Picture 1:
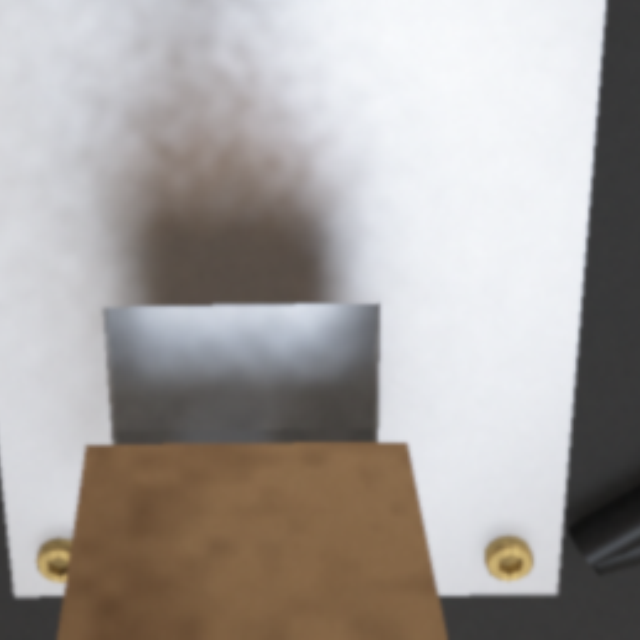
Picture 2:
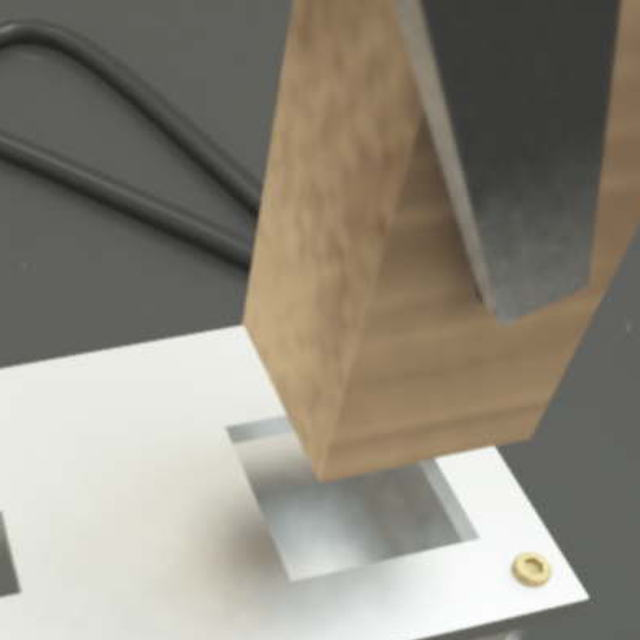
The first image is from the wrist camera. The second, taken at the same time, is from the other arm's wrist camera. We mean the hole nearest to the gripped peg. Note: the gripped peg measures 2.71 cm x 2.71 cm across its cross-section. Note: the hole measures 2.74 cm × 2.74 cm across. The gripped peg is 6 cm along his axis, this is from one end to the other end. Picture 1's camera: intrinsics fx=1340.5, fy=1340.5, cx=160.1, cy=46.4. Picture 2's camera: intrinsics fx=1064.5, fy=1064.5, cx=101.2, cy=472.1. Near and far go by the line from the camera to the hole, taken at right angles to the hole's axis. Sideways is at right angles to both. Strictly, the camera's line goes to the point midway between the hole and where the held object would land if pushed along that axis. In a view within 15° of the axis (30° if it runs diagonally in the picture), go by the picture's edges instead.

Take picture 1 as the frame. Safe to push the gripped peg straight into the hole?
Yes. It's lined up and straight, so slide it straight in.
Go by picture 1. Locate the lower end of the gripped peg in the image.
(248, 569)
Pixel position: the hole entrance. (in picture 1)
(243, 420)
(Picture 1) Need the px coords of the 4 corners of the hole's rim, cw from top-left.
(102, 307), (381, 303), (376, 526), (118, 527)
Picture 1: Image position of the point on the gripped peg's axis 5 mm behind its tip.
(250, 613)
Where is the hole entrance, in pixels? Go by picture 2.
(347, 480)
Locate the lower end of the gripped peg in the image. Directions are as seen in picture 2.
(380, 378)
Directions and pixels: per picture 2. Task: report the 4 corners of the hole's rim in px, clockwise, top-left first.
(224, 426), (397, 393), (481, 539), (291, 581)
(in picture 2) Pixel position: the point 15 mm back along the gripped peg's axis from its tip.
(408, 289)
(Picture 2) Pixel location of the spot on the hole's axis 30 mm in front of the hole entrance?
(396, 327)
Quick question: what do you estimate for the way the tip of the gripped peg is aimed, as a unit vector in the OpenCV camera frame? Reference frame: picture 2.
[-0.01, 0.61, 0.79]
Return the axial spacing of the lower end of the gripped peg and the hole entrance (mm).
20.9
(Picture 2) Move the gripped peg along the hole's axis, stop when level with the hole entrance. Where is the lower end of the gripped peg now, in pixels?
(348, 479)
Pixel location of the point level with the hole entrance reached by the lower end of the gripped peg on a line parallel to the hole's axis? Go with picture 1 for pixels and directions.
(245, 420)
